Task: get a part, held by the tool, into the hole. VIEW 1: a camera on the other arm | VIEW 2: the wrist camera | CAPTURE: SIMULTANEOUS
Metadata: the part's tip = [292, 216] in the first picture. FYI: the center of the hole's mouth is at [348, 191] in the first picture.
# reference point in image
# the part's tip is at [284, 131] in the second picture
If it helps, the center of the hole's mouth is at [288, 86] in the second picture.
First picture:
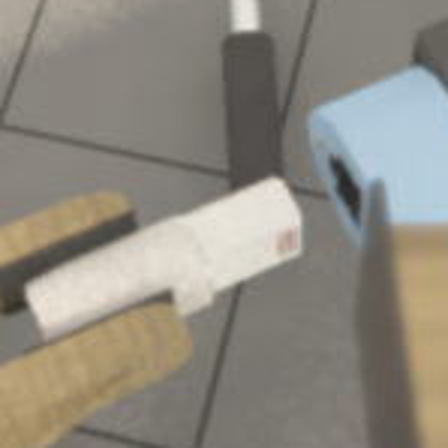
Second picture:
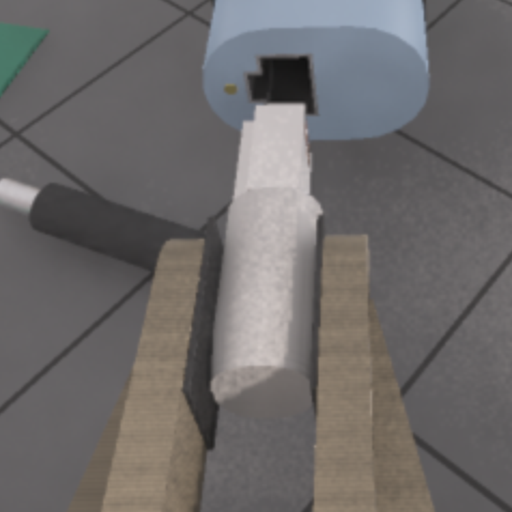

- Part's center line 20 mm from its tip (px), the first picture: [164, 272]
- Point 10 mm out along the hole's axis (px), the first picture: [286, 218]
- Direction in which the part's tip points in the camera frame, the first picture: [0.91, -0.37, 0.17]
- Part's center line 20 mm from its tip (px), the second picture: [275, 249]
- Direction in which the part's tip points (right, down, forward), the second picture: [-0.01, -0.72, 0.69]
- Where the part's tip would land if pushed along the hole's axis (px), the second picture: [288, 86]
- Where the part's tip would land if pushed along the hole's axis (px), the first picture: [348, 191]
